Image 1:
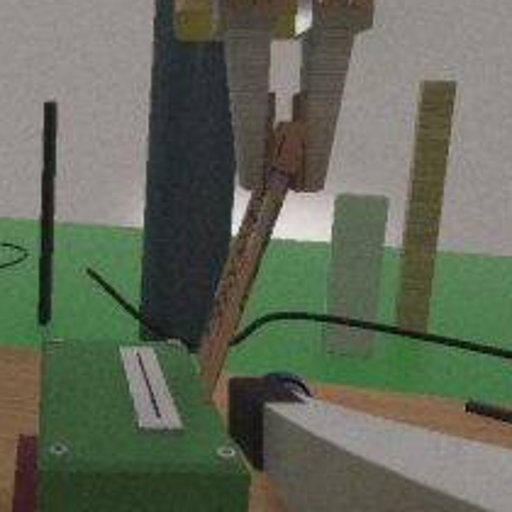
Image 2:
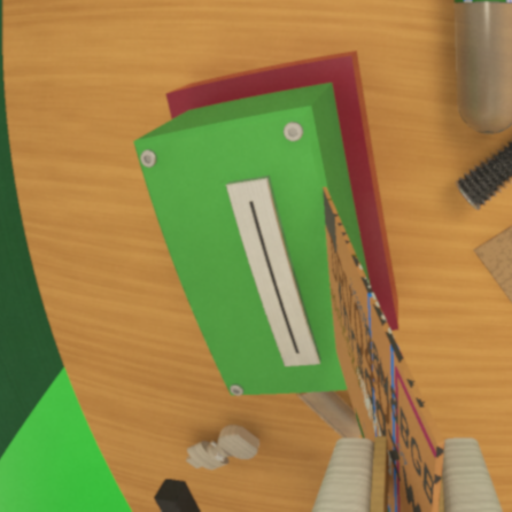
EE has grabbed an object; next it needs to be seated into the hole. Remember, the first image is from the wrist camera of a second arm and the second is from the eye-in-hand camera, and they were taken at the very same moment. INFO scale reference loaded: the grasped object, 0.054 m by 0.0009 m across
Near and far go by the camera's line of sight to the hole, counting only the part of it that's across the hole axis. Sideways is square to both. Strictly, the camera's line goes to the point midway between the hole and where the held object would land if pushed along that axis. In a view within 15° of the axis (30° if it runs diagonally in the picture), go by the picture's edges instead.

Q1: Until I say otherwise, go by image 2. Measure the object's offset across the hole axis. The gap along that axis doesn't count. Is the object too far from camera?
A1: No
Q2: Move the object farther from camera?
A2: Yes
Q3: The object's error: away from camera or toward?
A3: Toward the camera.
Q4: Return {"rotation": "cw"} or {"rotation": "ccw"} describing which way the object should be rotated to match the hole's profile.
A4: {"rotation": "ccw"}
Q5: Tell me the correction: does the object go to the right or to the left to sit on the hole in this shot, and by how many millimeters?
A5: To the left, 14.8 millimeters
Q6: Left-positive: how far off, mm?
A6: -14.8 mm
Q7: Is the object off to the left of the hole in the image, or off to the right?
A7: It's off to the right.
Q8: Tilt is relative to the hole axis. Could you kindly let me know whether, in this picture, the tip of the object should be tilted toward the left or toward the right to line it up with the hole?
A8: The tip should be tilted toward the right.
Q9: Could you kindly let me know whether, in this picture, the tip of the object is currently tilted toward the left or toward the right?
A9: The tip is tilted toward the left.
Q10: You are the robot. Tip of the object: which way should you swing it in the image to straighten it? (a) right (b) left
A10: a
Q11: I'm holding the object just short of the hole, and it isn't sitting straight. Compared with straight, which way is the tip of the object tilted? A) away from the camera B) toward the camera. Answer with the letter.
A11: A
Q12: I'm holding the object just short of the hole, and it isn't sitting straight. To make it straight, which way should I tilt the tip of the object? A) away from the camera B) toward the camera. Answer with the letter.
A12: B
